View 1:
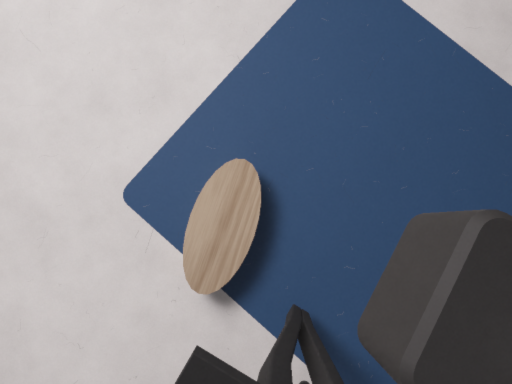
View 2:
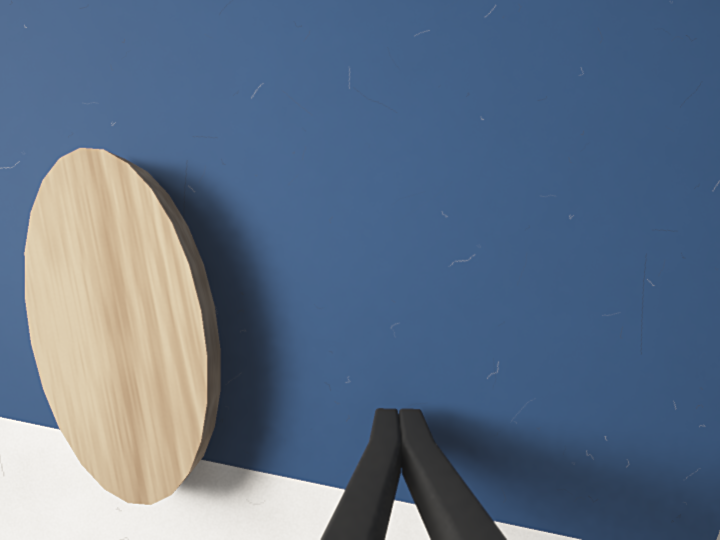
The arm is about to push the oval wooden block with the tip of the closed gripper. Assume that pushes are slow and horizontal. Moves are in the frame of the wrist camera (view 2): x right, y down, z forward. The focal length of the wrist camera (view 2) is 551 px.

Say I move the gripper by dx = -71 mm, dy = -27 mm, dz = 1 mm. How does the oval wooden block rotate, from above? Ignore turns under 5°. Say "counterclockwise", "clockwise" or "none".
none

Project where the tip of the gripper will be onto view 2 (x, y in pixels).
[170, 339]
